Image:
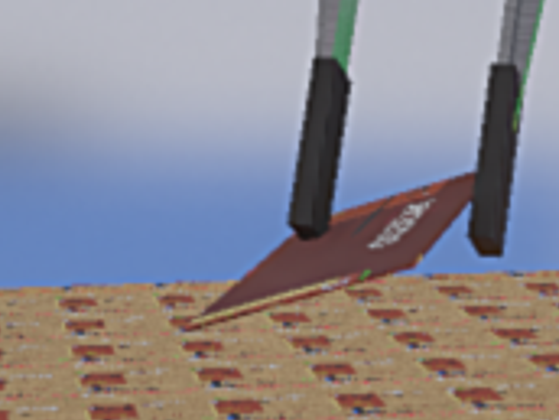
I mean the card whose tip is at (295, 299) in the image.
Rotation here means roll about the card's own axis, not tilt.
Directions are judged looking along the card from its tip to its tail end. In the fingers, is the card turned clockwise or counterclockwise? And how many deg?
counterclockwise, 20°

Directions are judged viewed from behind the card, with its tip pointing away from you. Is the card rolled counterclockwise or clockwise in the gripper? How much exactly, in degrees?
clockwise, 20°

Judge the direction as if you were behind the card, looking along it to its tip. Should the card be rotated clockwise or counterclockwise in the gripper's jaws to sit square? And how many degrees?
counterclockwise, 20°
